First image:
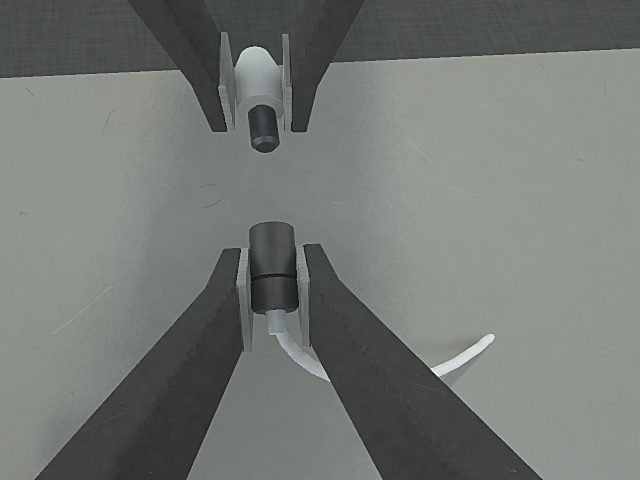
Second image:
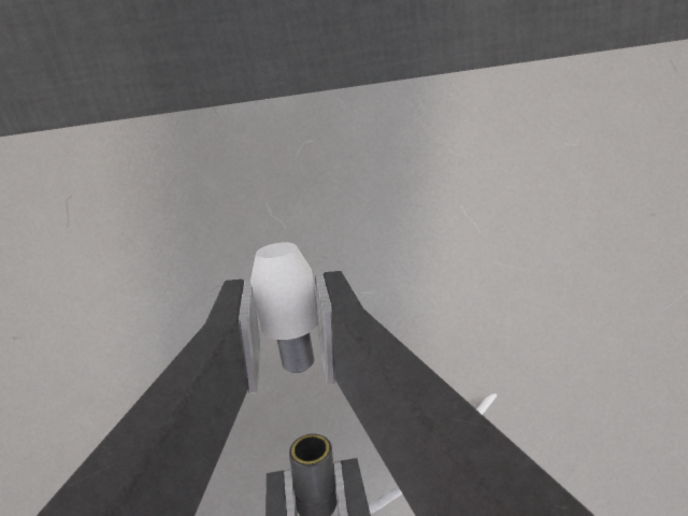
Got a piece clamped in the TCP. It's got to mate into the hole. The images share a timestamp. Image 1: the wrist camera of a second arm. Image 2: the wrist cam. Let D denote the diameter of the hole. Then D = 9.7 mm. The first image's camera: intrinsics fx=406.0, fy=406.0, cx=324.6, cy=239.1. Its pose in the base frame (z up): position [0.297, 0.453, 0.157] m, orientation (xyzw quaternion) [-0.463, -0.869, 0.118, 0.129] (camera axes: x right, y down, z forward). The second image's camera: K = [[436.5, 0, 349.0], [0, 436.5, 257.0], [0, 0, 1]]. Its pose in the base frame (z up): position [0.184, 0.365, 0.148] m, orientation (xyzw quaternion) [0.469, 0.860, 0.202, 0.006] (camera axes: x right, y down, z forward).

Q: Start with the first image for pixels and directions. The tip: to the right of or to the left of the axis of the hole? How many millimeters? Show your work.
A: Tip at [266, 147], hole at [271, 229]
Gap along the axis ≈ 28.6 mm
Pushed straight in, it lands at [269, 231]
Its miss has a component of 1.7 px left
Scale that way ≈ 3.43 px/mm
Offset = 1.7 / 3.43 = 0.5 mm
Final answer: left, 0.5 mm

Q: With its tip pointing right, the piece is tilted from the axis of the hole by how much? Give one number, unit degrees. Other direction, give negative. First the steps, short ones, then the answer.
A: Tip at [266, 147]
30 mm back along its center line: [256, 71]
If it were straight, that would be at [262, 71]
The difference has a component of 5.8 px left
At about 2.96 px/mm, that's 5.8 / 2.96 = 2.0 mm
Its tail end leans asin(2.0 / 30) = 4° that way, so its tip points right
Final answer: 4

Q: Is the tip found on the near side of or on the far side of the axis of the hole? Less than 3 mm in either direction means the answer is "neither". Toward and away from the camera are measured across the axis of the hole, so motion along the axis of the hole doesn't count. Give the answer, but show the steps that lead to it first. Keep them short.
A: The first image: tip at [266, 147], hole at [271, 229]
The second image: tip at [299, 366], hole at [310, 448]
Let g be the gap along the axis, d the offset away from the first image's camera, and s the offset to the right in the first image
s ≈ -0.5 mm
In the first image it looks 26.1 mm out along the axis: 0.94 g - 0.35 d = 26.1
In the second image it looks 21.8 mm out along the axis: 0.71 g + 0.7 d = 21.8
Solving: g = 28.6 mm, d = 2.2 mm
Final answer: neither
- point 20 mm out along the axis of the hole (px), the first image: [268, 168]
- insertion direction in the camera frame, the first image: [0.09, 0.95, -0.31]
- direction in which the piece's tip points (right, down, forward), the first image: [0.15, 0.94, -0.31]
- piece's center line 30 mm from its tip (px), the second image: [280, 269]
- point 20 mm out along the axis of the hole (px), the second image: [304, 395]
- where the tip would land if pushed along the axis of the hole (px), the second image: [308, 443]
